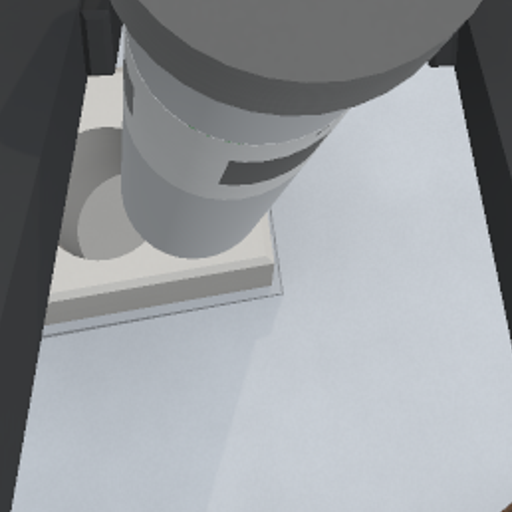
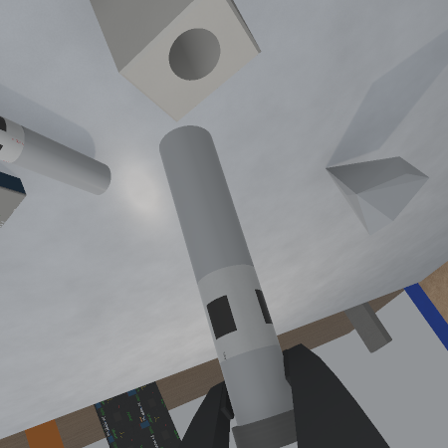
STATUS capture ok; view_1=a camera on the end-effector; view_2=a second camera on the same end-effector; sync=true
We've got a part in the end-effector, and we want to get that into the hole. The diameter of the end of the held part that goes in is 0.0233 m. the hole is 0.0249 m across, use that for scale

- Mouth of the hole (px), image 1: [103, 192]
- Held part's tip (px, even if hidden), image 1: [195, 183]
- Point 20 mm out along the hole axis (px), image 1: [89, 176]
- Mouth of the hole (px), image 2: [195, 55]
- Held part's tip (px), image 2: [185, 143]
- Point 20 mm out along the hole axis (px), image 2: [210, 87]
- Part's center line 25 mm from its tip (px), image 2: [200, 193]
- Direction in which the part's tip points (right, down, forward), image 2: [-0.30, -0.93, 0.23]
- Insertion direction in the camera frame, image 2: [-0.39, -0.88, 0.26]
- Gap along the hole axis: 42.3 mm
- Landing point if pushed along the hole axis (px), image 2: [154, 72]
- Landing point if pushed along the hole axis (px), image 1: [205, 215]
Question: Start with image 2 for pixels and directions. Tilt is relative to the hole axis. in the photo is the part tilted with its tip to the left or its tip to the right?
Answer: right
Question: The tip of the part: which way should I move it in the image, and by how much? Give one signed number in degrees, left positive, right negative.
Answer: 6°
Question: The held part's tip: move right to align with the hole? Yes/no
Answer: Yes
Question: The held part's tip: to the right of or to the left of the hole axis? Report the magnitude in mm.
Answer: Left, 20.1 mm
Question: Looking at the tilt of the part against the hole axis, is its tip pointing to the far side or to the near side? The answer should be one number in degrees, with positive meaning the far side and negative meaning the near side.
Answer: -1
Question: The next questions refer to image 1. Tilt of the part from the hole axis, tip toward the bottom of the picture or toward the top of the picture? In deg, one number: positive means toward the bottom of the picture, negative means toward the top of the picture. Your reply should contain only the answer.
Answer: 1
